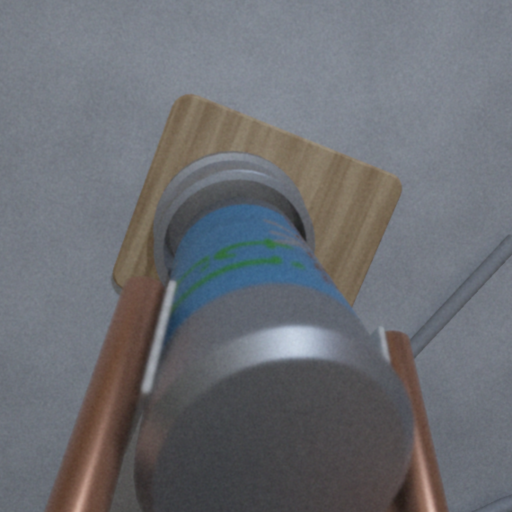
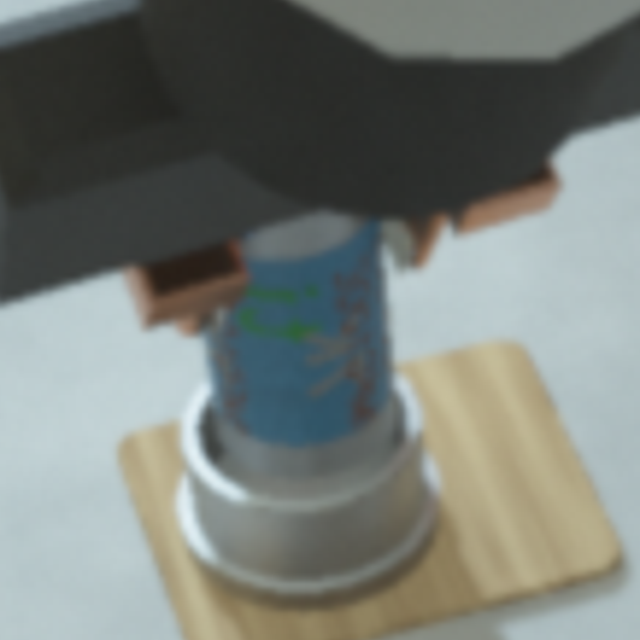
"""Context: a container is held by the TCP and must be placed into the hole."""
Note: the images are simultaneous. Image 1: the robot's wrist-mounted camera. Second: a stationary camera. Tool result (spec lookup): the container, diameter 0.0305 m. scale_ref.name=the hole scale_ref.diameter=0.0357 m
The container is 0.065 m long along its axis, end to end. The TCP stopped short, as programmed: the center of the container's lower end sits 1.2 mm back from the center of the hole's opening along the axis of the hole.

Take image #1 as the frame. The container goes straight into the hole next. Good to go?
Yes. It's lined up and straight, so slide it straight in.
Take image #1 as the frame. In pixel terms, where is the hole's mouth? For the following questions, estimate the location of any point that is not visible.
(237, 249)
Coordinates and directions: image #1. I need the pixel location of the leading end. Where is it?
(239, 255)
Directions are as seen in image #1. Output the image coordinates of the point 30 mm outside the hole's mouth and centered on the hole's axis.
(248, 304)
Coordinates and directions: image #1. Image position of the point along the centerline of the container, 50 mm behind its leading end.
(266, 383)
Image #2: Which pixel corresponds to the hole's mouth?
(301, 424)
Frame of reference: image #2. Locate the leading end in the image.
(307, 421)
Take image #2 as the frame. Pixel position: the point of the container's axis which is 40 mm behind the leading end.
(287, 248)
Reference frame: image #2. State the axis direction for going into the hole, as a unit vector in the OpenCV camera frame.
[0.00, 0.68, 0.73]
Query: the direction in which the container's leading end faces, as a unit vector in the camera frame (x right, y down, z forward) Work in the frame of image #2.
[0.00, 0.68, 0.73]
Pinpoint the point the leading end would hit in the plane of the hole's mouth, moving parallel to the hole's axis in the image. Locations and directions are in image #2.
(308, 426)
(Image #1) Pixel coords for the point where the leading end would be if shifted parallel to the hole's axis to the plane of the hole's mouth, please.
(239, 253)
